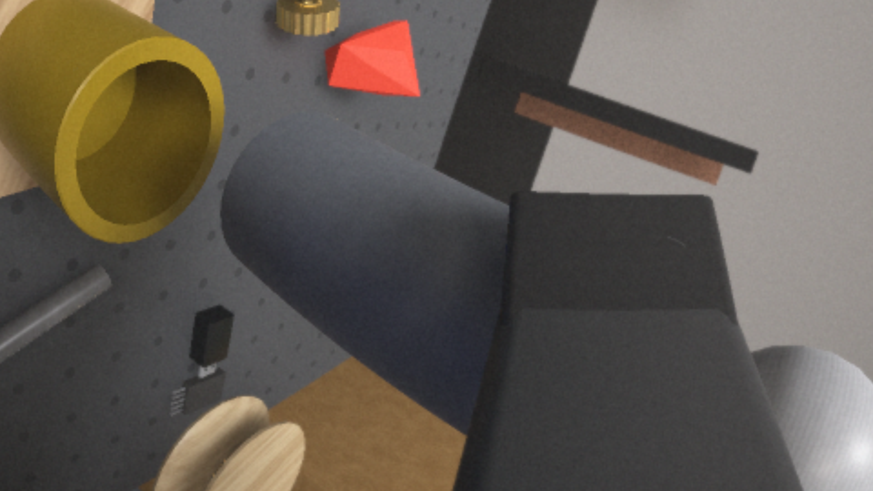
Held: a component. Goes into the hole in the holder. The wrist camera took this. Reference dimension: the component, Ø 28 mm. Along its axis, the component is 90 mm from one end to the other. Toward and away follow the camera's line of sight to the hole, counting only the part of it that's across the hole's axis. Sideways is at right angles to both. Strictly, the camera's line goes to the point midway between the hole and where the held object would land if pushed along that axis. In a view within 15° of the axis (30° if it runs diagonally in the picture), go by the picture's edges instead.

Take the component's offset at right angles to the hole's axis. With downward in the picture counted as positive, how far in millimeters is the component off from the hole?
-6 mm
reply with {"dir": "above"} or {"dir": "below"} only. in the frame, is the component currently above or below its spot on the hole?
{"dir": "above"}
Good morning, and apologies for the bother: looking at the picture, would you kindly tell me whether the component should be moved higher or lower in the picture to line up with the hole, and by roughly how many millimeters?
Lower, by 6 mm
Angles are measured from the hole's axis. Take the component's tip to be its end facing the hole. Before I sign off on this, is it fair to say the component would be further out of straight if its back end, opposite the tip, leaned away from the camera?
No
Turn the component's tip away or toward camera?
toward
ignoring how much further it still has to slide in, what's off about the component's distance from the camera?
it's too far
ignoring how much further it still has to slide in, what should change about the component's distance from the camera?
make it closer
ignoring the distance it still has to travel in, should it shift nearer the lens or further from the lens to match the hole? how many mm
nearer the lens, 7 mm
